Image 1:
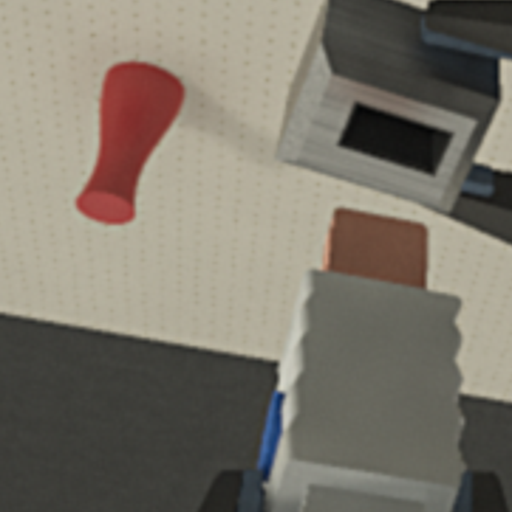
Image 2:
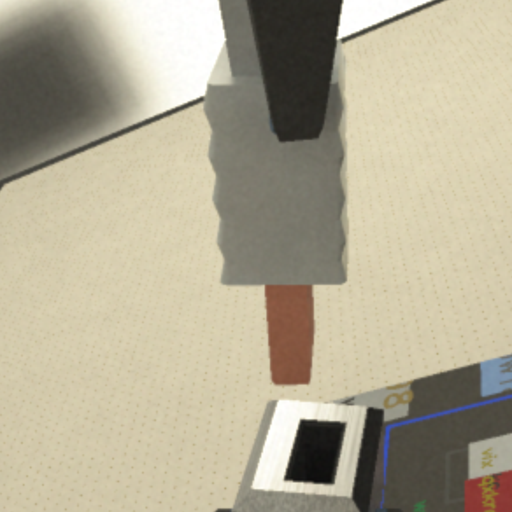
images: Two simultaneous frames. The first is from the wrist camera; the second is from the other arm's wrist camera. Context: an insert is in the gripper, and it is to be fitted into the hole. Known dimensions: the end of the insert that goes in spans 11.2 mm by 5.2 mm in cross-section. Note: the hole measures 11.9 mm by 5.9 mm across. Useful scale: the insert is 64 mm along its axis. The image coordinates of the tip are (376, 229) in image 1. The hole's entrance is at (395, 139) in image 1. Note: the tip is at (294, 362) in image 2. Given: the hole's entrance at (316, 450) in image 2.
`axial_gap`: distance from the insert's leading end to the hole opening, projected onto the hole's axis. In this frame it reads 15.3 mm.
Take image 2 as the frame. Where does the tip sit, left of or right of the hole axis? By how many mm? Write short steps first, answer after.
Tip at (294, 362), hole at (316, 450)
Gap along the axis ≈ 15.3 mm
Pushed straight in, it lands at (298, 446)
Its miss has a component of 17.7 px left
Scale that way ≈ 6.89 px/mm
Offset = 17.7 / 6.89 = 2.6 mm
=> Left, 2.6 mm
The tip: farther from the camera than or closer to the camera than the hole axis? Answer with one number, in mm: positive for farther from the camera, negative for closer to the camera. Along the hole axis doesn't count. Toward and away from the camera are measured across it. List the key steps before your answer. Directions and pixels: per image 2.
Image 2: tip at (294, 362), hole at (316, 450)
Image 1: tip at (376, 229), hole at (395, 139)
Let g be the gap along the axis, d the offset away from image 2's camera, and s the offset to the right in image 2
s ≈ -2.6 mm
In image 2 it looks 12.0 mm out along the axis: 0.74 g + 0.68 d + 0.01 s = 12.0
In image 1 it looks -1.3 mm across the axis (right is positive): -1.0 d + 0.07 s = -1.3
Solving: g = 15.2 mm, d = 1.1 mm
=> 1.1
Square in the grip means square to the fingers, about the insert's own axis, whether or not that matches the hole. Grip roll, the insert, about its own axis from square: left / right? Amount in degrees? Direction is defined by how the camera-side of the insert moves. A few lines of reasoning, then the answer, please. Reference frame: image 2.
Across its tip, its midline runs from (277, 362) to (310, 362)
Square in the fingers, that would run from (277, 364) to (310, 359)
So it's rolled about 14° left
=> Left, 14°
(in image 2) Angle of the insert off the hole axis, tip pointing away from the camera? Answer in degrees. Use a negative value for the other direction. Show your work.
Tip at (294, 362)
30 mm back along its center line: (283, 167)
If it were straight, that would be at (284, 165)
The difference has a component of 1.7 px closer to the camera
At about 3.44 px/mm, that's 1.7 / 3.44 = 0.5 mm
Its tail end leans asin(0.5 / 30) = 1° that way, so its tip points farther from the camera
=> 1
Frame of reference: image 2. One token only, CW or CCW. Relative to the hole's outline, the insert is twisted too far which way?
CCW
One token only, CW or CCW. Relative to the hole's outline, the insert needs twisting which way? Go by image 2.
CW
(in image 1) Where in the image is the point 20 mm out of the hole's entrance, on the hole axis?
(387, 238)
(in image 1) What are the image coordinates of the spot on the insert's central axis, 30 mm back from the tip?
(363, 417)
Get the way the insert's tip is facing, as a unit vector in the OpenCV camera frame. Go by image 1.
[-0.02, -0.48, 0.88]
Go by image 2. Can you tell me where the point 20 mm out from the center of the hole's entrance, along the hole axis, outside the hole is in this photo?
(312, 338)
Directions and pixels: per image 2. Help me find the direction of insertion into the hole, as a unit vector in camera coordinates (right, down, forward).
[0.00, 0.88, 0.48]
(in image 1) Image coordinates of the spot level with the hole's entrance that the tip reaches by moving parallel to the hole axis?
(383, 154)
